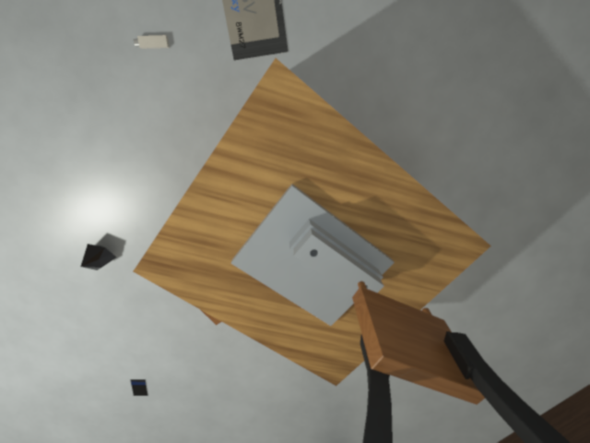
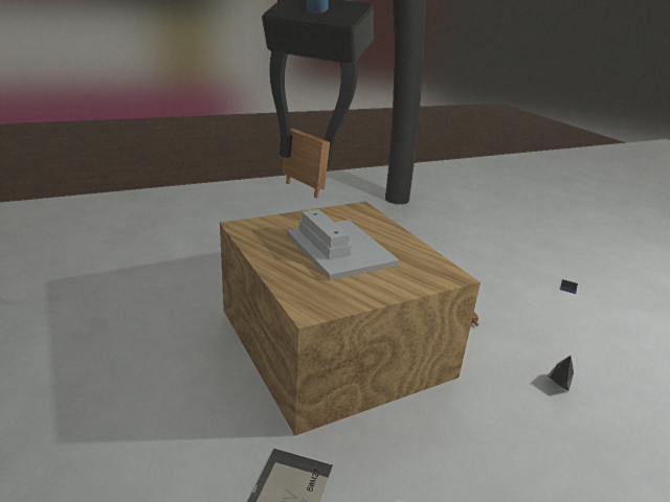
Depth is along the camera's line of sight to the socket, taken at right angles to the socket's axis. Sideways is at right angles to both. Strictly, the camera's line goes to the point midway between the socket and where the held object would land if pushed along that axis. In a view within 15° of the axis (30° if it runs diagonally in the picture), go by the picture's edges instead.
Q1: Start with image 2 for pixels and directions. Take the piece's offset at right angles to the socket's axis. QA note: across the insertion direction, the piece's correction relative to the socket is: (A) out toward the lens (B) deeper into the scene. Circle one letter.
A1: A
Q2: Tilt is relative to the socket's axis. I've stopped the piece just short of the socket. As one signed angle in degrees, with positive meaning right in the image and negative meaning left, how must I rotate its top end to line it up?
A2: -3°
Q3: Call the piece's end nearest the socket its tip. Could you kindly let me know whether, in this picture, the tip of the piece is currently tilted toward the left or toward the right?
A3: The tip is tilted toward the left.
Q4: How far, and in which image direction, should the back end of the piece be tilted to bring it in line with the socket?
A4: 3° to the left
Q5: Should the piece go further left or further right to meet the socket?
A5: right
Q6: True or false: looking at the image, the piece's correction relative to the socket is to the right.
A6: True
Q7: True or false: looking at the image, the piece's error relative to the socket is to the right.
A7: False
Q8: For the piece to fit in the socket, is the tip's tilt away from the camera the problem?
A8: No
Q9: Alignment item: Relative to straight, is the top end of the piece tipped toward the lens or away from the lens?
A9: The top end is tipped 4° away from the lens.
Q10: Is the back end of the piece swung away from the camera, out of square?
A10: Yes
